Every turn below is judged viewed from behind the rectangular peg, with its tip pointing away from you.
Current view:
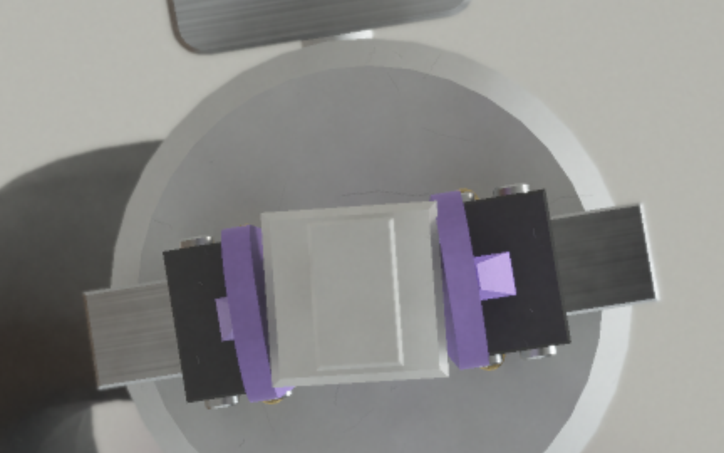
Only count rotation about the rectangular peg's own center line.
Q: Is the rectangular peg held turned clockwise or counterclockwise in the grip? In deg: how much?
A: 5.4° counterclockwise

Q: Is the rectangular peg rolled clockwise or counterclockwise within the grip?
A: counterclockwise

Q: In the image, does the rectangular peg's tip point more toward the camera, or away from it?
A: toward
